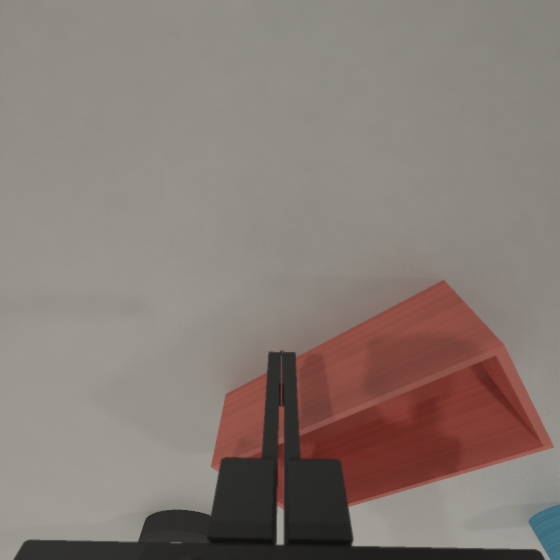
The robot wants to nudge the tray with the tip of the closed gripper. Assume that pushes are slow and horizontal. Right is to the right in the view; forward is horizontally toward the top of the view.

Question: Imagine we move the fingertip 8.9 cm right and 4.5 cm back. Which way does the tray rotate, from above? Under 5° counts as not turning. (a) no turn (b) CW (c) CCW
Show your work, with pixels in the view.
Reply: The push goes from (281, 362) to (458, 425).
In the view, it goes mostly right.
The center of mass is at (361, 406). Projected to the push's height, it's at (370, 443).
The push's line passes above the center of mass.
Pushing right, above the center of mass, turns it clockwise.
Answer: b
